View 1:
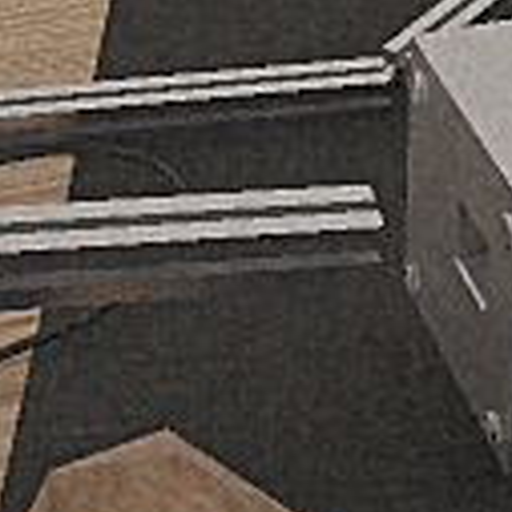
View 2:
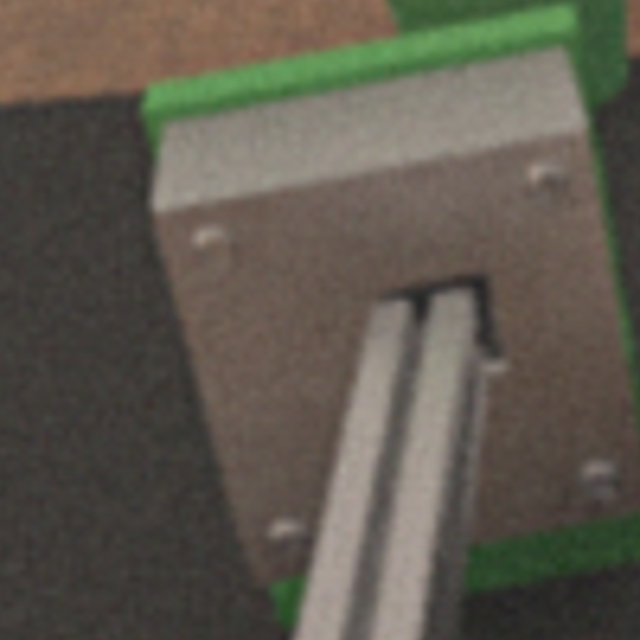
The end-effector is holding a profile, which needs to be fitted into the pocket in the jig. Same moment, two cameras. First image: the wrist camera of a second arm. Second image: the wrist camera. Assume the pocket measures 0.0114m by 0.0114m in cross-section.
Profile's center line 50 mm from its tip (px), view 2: (389, 586)
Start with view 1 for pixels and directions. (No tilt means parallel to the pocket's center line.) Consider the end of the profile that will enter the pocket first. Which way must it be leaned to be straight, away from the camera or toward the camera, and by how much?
Away from the camera, 2°
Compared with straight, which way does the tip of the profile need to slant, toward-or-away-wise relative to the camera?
Away from the camera
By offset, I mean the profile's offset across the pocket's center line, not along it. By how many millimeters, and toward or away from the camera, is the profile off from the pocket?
4 mm toward the camera.
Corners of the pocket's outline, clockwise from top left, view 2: (384, 295), (485, 276), (503, 365), (404, 384)
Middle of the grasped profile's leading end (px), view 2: (432, 340)
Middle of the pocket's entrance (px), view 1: (471, 254)
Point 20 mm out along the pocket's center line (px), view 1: (343, 281)
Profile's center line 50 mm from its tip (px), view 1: (13, 258)
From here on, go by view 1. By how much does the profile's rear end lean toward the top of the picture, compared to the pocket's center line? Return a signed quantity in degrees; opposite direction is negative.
7
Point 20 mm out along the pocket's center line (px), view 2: (454, 418)
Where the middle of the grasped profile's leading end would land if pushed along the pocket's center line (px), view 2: (425, 277)
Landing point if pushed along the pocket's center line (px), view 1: (472, 213)
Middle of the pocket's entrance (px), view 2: (444, 330)
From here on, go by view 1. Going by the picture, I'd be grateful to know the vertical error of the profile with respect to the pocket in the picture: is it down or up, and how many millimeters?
Up, 6 mm
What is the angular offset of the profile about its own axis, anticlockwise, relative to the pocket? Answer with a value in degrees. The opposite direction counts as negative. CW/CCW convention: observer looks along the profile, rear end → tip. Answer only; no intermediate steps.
1
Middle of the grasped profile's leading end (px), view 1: (374, 233)
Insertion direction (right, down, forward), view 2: [-0.08, -0.45, 0.89]
